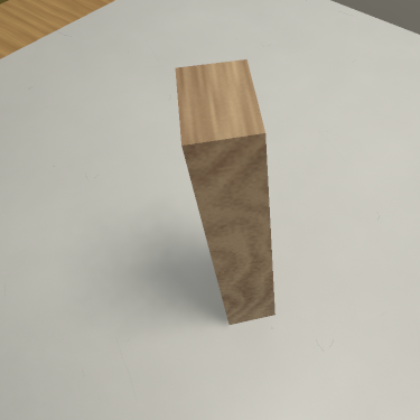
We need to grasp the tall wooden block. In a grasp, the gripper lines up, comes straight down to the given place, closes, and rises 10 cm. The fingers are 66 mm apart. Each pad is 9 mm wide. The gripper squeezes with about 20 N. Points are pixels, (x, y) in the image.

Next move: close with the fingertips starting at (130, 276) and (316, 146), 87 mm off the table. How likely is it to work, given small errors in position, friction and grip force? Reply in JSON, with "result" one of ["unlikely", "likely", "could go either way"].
{"result": "could go either way"}
